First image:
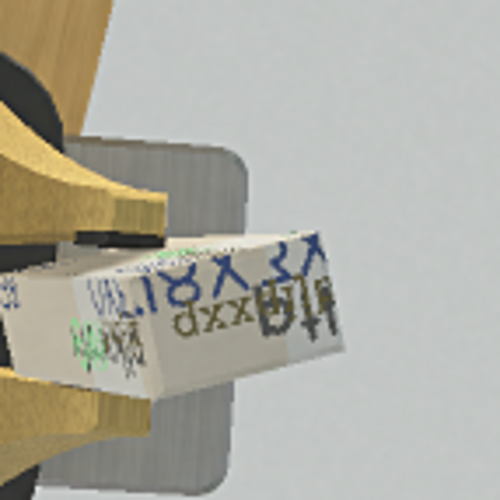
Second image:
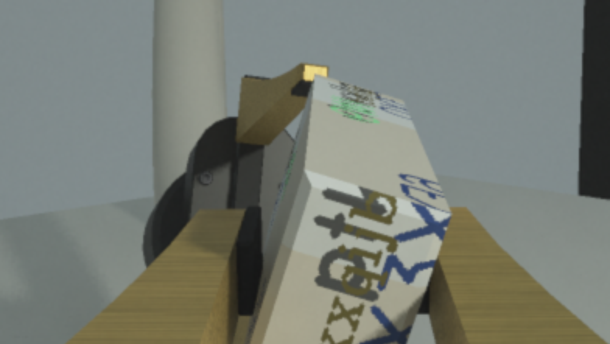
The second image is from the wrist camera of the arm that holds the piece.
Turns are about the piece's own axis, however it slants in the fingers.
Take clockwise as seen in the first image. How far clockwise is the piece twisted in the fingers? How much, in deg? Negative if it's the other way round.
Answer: -18
